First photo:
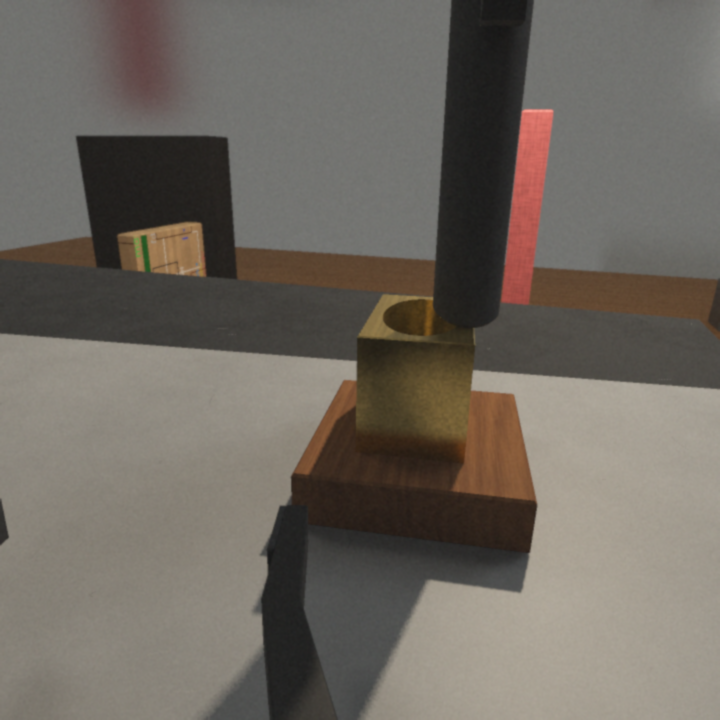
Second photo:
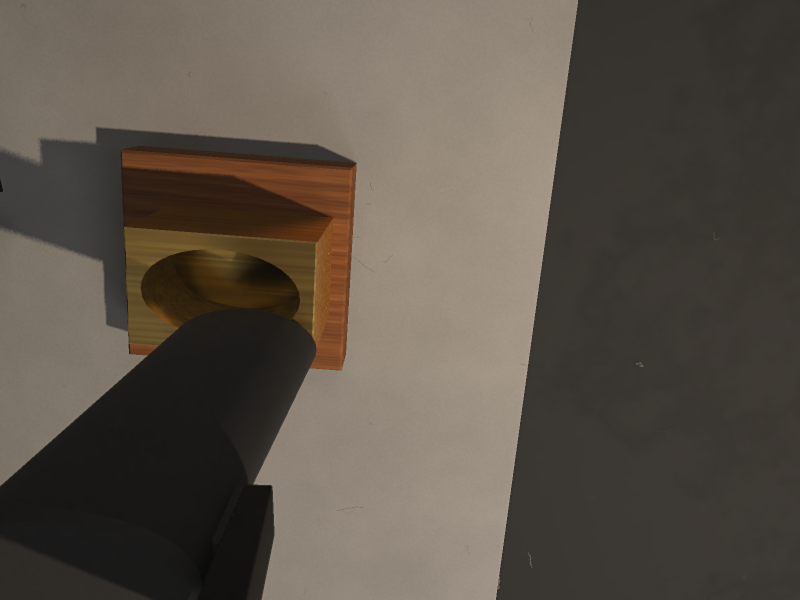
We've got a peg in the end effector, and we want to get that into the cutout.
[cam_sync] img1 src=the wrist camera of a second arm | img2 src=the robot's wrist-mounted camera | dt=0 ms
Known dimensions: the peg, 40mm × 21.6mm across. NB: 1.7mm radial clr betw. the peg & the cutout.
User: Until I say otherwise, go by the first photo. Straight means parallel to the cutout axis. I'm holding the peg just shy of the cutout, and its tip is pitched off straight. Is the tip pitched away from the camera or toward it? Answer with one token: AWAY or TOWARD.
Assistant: AWAY
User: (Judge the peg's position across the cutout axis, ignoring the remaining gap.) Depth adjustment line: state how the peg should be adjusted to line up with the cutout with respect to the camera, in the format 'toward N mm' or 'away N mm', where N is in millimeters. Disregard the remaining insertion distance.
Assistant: toward 7.0 mm
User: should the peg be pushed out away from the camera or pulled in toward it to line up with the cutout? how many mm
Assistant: pulled in toward the camera, 7.0 mm
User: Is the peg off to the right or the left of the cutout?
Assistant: It's off to the right.
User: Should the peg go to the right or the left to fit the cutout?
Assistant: It should go to the left.
